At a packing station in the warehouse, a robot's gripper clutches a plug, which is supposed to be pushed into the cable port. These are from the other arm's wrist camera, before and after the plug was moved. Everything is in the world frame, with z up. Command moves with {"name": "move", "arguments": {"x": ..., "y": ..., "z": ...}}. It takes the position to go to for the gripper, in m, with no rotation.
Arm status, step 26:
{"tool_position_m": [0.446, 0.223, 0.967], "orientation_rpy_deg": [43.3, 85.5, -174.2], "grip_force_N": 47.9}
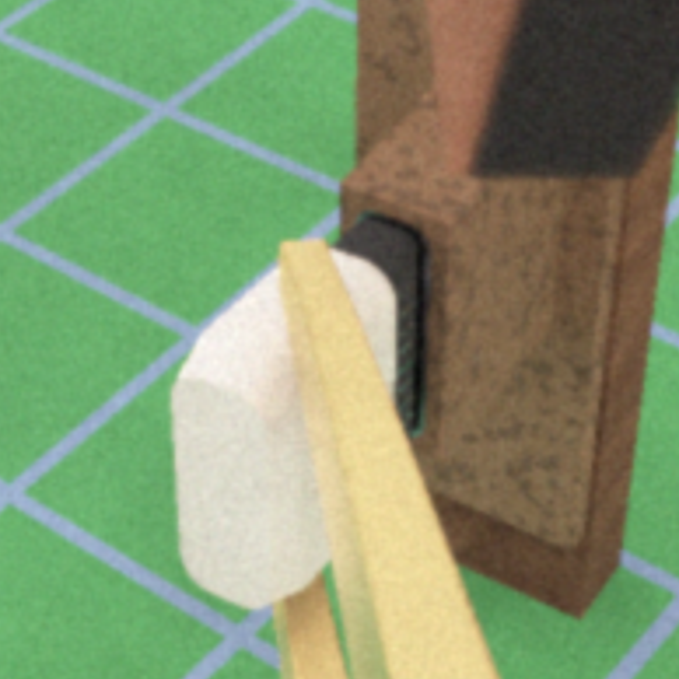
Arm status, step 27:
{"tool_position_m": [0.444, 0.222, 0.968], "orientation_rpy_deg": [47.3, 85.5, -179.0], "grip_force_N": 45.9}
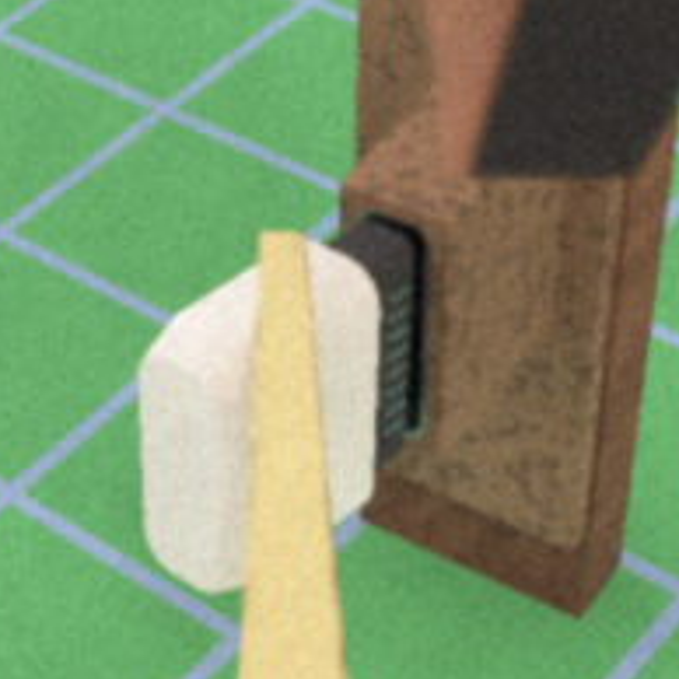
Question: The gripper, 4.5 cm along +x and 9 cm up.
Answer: {"name": "move", "arguments": {"x": 0.489, "y": 0.222, "z": 1.058}}

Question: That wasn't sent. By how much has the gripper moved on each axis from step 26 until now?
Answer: [-0.002, -0.001, 0.001]
